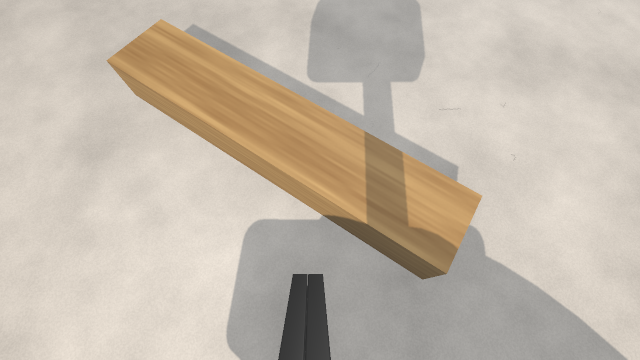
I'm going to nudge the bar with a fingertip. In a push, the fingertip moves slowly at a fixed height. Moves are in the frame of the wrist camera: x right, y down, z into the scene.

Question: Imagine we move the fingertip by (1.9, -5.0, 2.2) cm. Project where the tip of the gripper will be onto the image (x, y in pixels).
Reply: (347, 169)

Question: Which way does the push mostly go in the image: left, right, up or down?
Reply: up

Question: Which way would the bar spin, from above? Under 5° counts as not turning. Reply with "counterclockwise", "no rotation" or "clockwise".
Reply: counterclockwise

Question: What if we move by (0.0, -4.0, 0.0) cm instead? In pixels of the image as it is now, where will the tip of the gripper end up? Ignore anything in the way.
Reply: (308, 191)
